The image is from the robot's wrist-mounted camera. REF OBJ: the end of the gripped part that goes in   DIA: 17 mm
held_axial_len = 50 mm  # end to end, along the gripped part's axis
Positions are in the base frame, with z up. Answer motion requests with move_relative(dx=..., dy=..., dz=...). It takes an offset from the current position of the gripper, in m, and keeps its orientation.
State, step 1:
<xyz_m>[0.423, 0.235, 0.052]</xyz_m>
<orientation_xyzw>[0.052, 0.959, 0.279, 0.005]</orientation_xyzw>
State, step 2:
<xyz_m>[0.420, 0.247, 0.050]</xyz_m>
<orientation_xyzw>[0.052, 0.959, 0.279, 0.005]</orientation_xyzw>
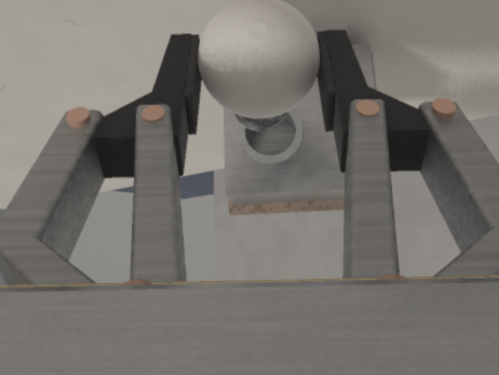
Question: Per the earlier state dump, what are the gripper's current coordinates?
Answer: [0.420, 0.247, 0.050]
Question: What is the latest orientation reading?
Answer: [0.052, 0.959, 0.279, 0.005]
